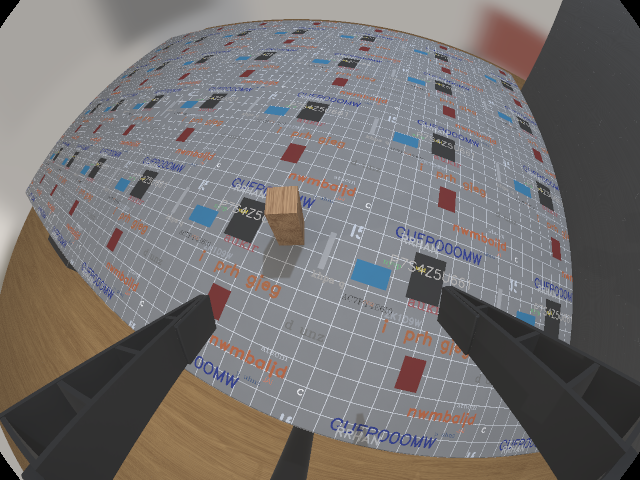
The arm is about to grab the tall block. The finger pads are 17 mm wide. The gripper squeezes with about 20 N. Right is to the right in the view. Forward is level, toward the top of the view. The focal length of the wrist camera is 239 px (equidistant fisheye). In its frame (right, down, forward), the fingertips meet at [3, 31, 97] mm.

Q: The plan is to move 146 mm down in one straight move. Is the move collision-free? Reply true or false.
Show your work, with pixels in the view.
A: Path of the gripper's tip: [326, 313] to [327, 328]
Height above the table: 143 mm to -2 mm
After 140 mm, a finger hits the table at [379, 331].
Answer: false
